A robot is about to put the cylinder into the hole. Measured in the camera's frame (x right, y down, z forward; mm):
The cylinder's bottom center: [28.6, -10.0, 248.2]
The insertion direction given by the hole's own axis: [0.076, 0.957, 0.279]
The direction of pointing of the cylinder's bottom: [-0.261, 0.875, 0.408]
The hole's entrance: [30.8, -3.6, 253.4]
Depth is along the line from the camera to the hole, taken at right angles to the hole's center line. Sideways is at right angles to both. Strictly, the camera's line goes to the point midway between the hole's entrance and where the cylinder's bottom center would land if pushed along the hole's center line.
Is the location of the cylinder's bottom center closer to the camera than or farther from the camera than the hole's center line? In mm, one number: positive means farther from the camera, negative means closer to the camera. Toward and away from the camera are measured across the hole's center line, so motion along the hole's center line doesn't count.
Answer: -3.3
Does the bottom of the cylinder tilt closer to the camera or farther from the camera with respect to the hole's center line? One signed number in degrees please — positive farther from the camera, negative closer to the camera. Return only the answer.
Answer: 6.9
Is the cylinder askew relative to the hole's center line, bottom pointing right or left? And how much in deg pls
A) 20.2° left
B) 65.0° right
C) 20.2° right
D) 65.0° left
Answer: A
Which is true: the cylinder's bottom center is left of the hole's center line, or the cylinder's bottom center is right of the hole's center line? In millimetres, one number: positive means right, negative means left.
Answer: -1.3
